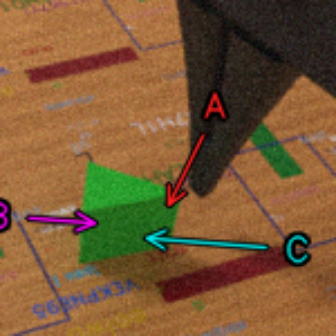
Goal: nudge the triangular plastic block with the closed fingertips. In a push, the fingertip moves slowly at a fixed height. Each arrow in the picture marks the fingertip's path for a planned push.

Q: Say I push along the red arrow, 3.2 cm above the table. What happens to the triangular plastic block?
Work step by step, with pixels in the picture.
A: The push goes from (203, 134) to (169, 204).
In the picture, it goes mostly down.
The center of mass is at (113, 215). Projected to the push's height, it's at (117, 194).
The push's line passes right of the center of mass.
Pushing down, right of the center of mass, turns it clockwise.
Answer: It slides, and turns clockwise by about 20° (seen from above).
